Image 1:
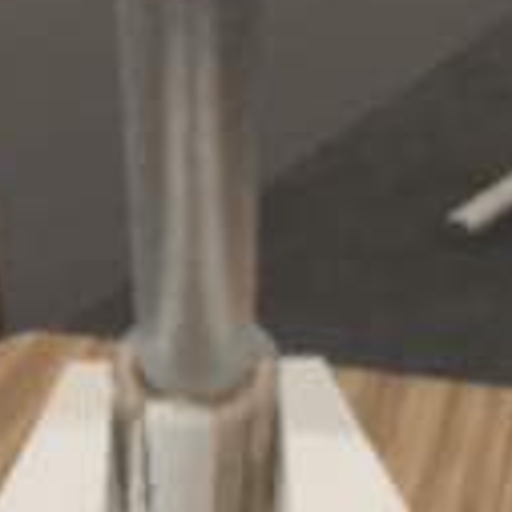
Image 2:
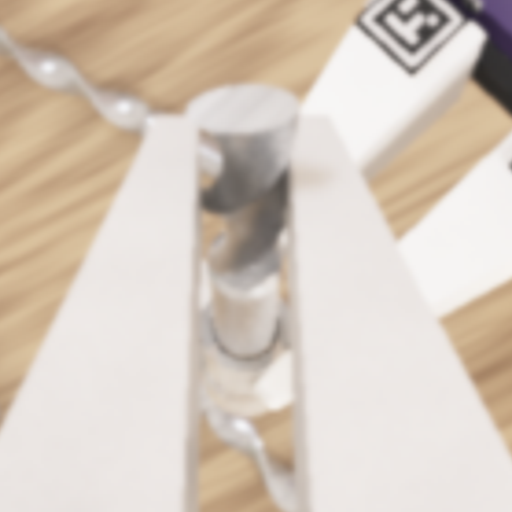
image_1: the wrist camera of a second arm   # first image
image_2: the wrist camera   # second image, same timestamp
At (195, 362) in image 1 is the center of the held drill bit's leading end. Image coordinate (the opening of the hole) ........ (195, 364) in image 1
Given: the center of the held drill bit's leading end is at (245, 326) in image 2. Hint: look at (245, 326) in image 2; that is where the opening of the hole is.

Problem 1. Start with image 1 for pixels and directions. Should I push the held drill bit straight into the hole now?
Yes. It's lined up and straight, so guide it straight in.

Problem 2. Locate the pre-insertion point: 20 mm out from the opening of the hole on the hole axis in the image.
(193, 216)

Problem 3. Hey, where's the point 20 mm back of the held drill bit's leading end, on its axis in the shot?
(193, 214)

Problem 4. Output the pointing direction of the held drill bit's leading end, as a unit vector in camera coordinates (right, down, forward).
[0.02, 0.66, 0.75]

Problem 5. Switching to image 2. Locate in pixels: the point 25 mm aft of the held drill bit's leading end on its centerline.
(244, 298)

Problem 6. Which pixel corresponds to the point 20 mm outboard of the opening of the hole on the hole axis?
(245, 304)

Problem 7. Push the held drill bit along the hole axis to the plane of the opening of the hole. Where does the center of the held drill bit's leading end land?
(245, 326)

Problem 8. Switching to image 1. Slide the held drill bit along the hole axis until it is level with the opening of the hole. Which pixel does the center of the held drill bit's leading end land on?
(195, 363)

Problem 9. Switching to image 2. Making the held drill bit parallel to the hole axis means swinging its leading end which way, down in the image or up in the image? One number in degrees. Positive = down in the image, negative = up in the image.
0
